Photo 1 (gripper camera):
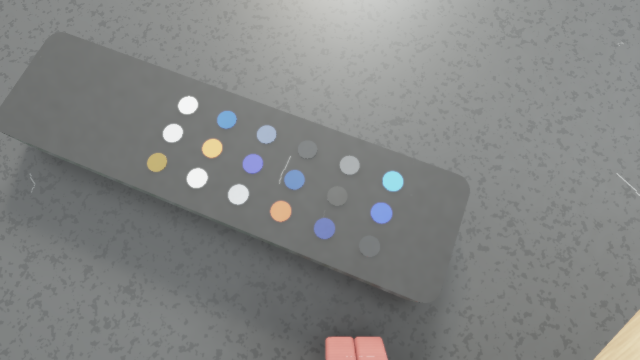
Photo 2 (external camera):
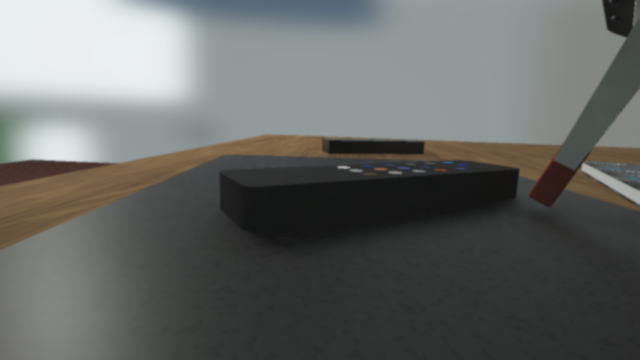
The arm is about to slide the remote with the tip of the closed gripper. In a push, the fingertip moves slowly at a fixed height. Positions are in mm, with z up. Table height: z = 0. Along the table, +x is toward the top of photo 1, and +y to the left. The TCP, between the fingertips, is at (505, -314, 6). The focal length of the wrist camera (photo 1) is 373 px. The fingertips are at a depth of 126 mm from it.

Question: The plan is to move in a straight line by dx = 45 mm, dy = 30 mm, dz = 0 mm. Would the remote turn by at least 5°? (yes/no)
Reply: yes

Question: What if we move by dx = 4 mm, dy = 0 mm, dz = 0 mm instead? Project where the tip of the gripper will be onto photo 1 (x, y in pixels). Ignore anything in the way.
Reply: (353, 338)

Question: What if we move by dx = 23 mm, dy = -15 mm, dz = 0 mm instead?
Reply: (393, 282)

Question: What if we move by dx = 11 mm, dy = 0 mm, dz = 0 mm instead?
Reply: (353, 318)
